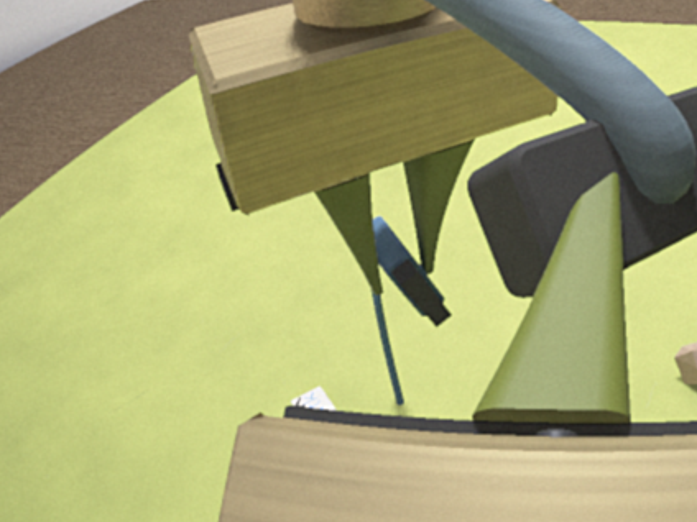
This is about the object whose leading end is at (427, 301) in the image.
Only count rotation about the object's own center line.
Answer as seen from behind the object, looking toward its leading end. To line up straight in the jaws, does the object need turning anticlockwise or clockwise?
Anticlockwise
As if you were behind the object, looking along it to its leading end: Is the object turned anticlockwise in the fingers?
No
